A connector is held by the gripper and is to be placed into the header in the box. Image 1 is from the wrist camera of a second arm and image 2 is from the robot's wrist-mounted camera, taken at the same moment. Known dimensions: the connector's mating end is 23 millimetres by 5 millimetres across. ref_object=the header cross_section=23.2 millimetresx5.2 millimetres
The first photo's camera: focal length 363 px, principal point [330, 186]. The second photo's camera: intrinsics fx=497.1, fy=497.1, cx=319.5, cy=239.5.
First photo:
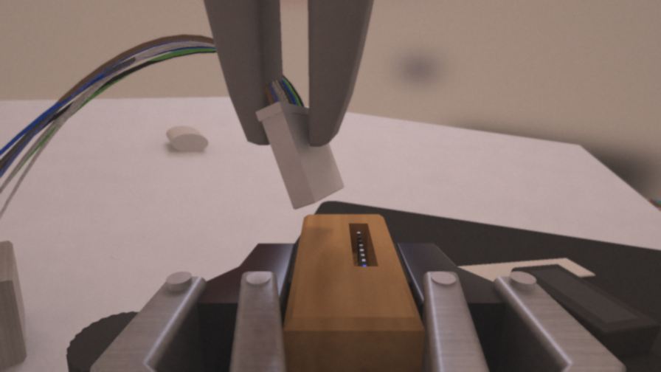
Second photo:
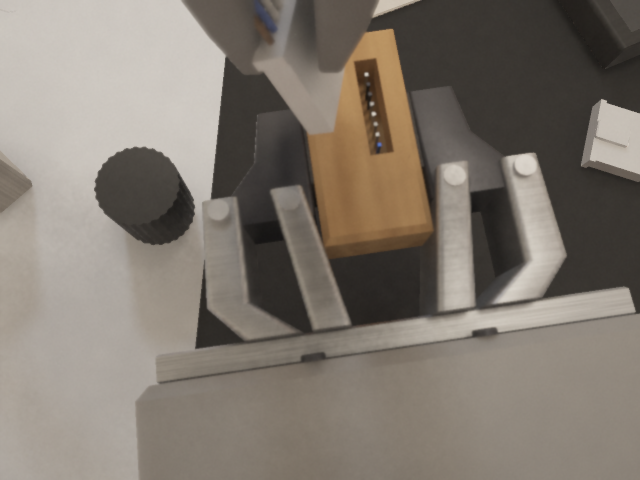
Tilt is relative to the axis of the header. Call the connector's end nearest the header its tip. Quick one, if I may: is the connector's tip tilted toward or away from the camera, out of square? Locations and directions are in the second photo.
Toward
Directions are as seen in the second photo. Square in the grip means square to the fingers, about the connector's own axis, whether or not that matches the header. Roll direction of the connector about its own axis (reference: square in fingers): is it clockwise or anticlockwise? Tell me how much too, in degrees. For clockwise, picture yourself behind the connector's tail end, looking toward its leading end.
clockwise, 9°
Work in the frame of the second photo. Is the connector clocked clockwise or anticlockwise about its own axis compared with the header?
clockwise
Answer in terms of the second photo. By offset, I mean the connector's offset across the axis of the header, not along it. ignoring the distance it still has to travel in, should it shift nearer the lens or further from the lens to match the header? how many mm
further from the lens, 2.4 mm
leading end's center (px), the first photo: [322, 197]
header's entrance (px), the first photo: [361, 242]
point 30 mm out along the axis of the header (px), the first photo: [365, 116]
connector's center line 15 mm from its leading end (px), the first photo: [300, 136]
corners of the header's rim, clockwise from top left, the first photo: [348, 223], [367, 223], [378, 266], [353, 266]
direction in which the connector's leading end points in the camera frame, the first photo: [0.34, 0.94, 0.03]
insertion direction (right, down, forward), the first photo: [0.00, 0.96, 0.30]
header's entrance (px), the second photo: [373, 105]
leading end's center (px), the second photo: [331, 85]
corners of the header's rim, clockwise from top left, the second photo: [353, 61], [376, 57], [394, 152], [370, 155]
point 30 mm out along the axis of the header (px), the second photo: [386, 15]
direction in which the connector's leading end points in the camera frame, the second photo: [0.40, 0.40, 0.83]
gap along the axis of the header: 1.15 cm
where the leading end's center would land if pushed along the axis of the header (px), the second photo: [331, 113]
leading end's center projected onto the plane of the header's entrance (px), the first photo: [322, 242]
